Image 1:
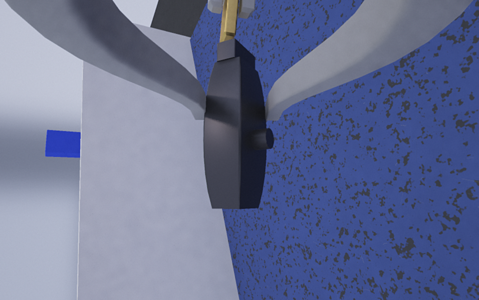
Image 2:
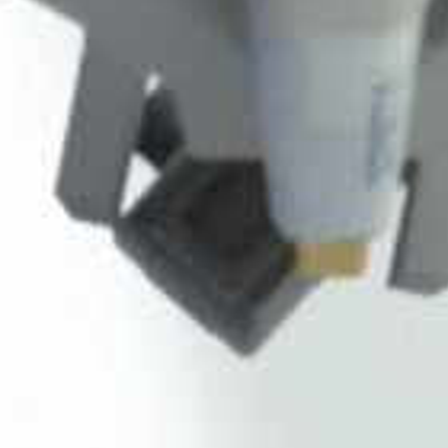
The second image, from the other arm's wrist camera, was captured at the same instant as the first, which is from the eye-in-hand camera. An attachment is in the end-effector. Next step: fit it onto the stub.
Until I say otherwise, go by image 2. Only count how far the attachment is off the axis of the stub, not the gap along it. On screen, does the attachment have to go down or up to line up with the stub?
Down

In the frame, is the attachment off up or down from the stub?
up

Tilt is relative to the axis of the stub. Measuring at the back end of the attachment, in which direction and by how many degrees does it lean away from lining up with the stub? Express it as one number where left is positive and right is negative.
+3.2°

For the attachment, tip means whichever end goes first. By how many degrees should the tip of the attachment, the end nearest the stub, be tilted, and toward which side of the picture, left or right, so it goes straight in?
3.2° to the left

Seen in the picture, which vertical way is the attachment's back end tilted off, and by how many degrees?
Up, 8.7°

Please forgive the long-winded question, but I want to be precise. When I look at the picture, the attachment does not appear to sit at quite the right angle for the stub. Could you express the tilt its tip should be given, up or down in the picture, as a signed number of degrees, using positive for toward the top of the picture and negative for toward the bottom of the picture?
+8.7°

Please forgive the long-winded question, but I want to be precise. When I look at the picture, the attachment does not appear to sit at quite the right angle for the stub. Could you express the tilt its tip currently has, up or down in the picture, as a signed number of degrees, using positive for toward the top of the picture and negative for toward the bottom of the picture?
-8.7°

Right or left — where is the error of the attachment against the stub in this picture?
Left

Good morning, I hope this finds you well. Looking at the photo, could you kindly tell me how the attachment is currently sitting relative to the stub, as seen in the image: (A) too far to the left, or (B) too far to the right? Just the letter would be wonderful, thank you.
A

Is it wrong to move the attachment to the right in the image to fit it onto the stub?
No
